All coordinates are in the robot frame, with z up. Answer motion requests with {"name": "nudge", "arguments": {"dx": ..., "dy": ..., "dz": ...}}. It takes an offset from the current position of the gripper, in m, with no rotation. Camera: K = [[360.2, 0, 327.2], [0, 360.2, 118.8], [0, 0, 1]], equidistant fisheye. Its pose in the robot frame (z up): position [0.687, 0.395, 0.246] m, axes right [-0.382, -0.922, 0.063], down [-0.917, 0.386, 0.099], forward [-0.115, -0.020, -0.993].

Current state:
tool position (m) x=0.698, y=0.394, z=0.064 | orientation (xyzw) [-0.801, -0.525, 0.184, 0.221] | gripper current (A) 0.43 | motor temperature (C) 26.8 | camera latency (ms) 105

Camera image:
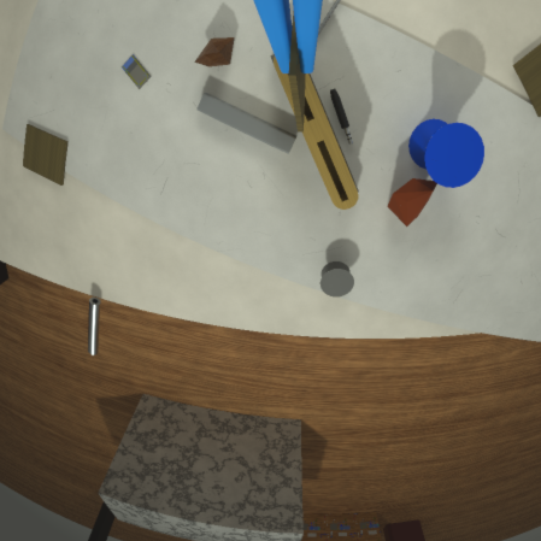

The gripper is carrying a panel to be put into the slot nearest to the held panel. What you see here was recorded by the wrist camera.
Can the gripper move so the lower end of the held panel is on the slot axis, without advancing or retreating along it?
{"name": "nudge", "arguments": {"dx": 0.006, "dy": 0.001, "dz": 0.000}}

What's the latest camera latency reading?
105 ms

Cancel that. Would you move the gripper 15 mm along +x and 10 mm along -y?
{"name": "nudge", "arguments": {"dx": 0.015, "dy": -0.010, "dz": 0.000}}
